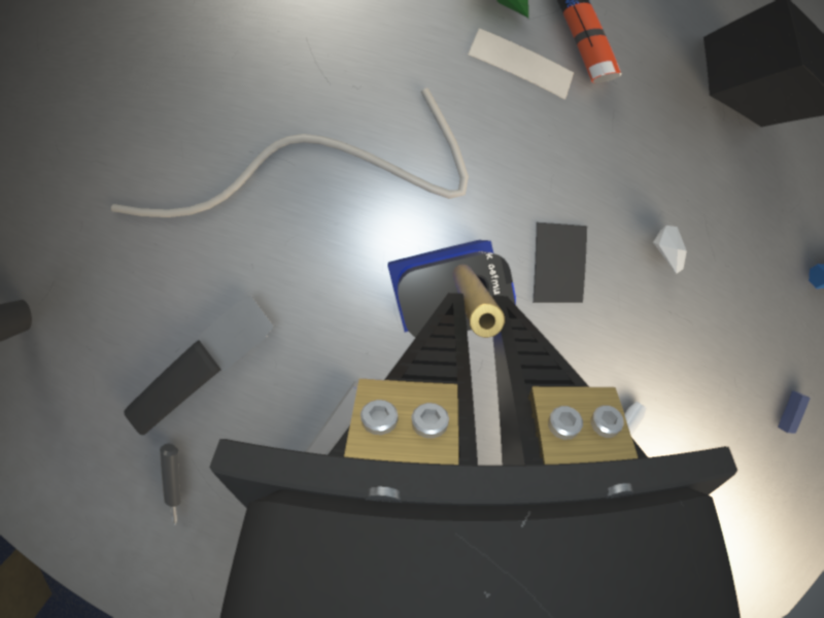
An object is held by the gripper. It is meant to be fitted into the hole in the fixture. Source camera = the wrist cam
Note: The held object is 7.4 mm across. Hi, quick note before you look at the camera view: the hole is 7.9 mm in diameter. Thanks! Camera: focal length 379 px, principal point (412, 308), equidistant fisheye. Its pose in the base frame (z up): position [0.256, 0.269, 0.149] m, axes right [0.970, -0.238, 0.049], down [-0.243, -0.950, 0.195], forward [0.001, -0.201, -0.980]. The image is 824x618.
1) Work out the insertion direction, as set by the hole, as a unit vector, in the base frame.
[0.00, 0.00, -1.00]

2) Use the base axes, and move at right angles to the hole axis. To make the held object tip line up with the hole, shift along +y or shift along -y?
-y

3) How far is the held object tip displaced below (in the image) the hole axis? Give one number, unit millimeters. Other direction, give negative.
-4.8

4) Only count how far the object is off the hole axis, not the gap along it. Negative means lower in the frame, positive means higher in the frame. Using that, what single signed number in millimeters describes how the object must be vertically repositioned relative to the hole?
-4.8 mm

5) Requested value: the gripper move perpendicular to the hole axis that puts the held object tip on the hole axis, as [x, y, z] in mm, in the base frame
[4.4, -6.1, 0.0]

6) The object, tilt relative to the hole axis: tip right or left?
right

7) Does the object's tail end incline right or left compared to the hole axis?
left

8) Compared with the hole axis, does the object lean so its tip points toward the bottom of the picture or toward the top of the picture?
up

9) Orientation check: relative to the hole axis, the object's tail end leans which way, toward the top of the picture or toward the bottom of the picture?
down

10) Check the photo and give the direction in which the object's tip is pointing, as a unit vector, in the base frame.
[0.10, 0.03, -0.99]

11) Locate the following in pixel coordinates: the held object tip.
(462, 274)

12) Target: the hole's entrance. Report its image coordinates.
(477, 287)

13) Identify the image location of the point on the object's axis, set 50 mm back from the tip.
(481, 310)

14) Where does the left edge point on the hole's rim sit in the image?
(466, 287)

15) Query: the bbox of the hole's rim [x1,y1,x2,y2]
[466, 276, 487, 297]

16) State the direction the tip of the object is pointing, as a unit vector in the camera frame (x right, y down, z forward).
[0.04, -0.25, 0.97]

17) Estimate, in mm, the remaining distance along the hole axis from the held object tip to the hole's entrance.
Hard to tell when looking along the axis: roughly 0 to 6 mm. A look from the side would help.

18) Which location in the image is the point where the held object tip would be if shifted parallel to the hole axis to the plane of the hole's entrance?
(462, 274)

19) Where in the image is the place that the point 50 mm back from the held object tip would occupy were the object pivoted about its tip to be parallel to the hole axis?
(501, 297)

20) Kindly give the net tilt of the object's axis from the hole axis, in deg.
6°
